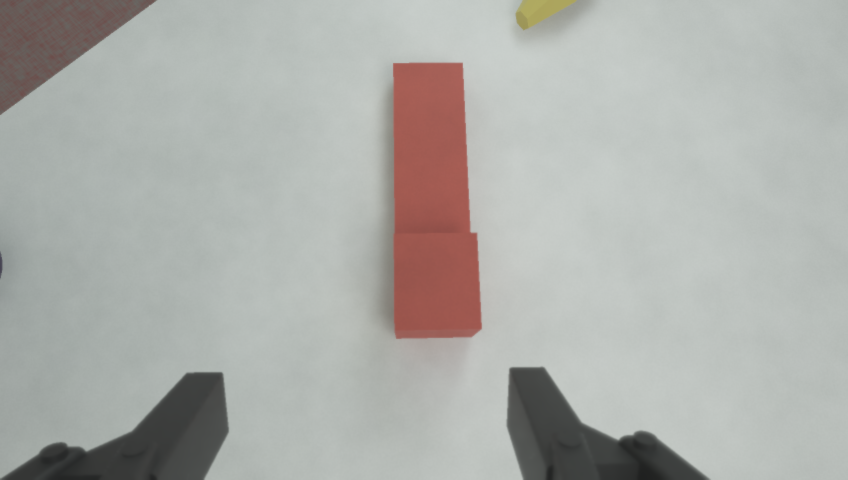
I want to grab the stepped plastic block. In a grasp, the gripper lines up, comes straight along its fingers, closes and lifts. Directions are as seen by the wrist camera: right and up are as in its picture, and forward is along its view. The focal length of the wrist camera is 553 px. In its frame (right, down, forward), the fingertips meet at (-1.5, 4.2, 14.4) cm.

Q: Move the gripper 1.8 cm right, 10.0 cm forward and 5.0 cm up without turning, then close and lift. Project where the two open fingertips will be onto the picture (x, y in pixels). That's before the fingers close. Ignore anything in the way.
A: (348, 222) and (514, 221)

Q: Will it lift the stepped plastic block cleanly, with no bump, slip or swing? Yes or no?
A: Yes

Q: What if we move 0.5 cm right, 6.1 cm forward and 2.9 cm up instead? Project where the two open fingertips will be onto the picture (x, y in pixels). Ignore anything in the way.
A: (299, 275) and (497, 273)

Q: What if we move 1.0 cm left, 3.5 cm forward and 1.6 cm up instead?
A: (235, 320) and (462, 317)

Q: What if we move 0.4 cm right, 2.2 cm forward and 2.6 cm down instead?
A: (268, 469) and (511, 464)
